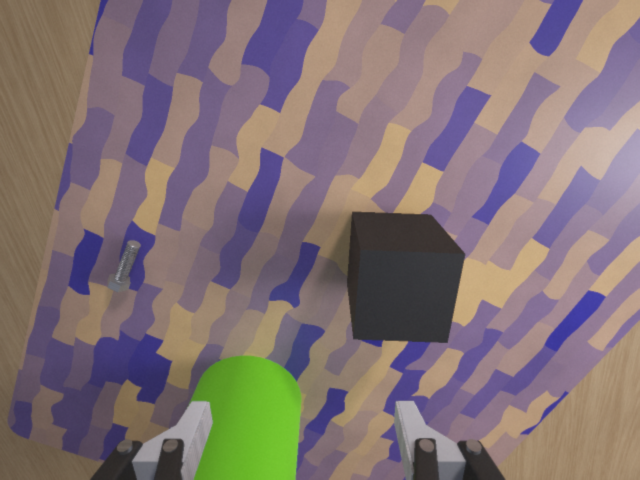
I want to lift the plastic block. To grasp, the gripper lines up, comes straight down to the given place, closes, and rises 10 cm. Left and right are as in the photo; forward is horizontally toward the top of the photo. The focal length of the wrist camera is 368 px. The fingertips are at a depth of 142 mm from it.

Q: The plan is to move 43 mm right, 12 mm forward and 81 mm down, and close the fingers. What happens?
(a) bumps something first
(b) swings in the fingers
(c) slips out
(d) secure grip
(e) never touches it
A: d

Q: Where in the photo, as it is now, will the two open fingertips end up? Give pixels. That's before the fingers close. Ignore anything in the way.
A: (323, 284) and (447, 283)

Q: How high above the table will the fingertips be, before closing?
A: 36 mm

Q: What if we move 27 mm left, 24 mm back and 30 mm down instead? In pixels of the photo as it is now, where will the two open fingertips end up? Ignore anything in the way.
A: (179, 398) and (324, 398)

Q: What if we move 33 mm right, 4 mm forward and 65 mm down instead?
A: (304, 310) and (434, 309)

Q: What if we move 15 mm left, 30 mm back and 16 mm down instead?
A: (196, 434) and (351, 434)
